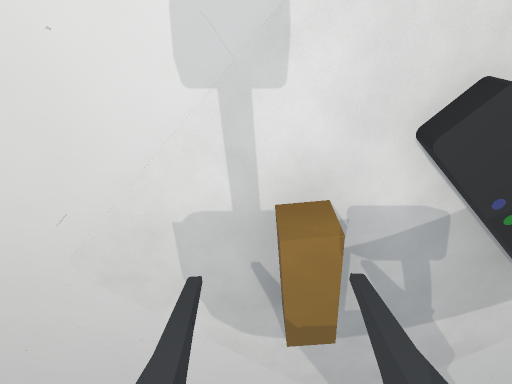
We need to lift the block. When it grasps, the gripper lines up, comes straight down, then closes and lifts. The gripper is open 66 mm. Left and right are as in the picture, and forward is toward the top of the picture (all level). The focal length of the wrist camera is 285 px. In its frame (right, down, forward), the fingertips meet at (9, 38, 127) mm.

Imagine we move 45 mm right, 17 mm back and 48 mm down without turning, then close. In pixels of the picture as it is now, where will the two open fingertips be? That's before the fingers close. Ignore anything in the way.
(289, 236) and (394, 234)

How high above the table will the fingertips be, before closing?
7 mm

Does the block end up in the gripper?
No

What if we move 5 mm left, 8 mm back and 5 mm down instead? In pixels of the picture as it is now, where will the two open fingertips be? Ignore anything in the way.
(193, 282) and (332, 280)

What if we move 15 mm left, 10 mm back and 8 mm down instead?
(176, 281) and (311, 278)
